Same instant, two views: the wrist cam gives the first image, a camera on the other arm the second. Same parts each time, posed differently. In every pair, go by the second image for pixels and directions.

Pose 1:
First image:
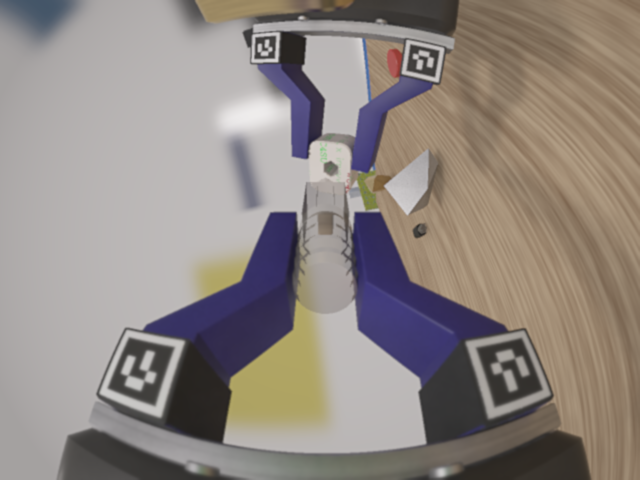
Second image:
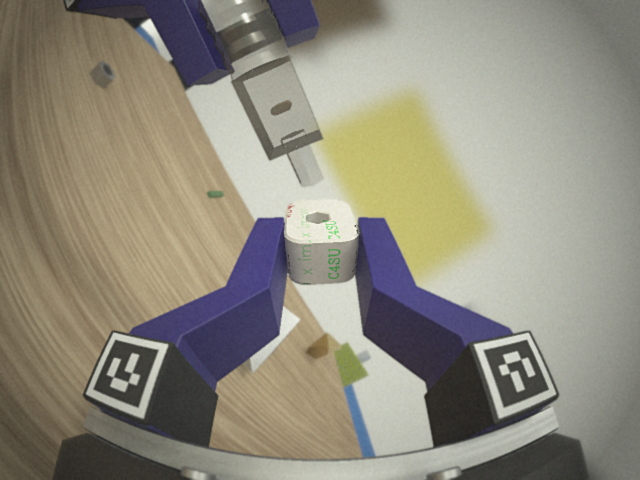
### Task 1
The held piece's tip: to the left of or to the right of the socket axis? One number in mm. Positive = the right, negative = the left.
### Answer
-1.4

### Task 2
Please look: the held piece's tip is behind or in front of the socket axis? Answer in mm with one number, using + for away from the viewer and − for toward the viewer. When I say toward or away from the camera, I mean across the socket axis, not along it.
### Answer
3.7
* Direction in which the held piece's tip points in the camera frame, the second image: [0.35, 0.75, 0.56]

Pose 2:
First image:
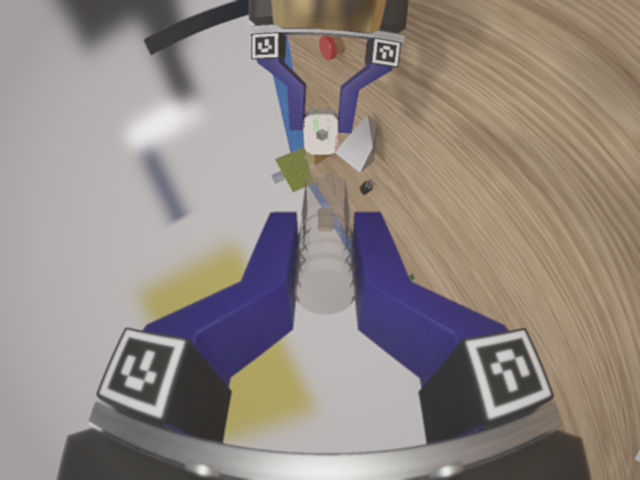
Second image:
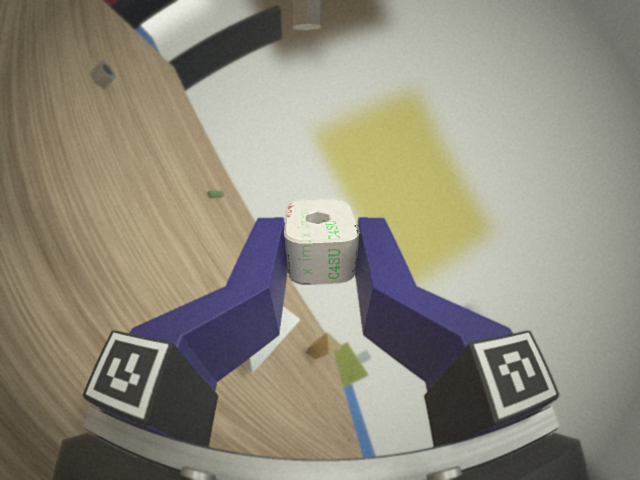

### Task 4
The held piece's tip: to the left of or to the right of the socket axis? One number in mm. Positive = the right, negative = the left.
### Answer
-2.3

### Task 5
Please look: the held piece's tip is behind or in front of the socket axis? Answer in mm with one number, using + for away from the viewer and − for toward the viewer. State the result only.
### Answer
0.5
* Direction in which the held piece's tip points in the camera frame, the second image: [0.00, 0.82, 0.57]
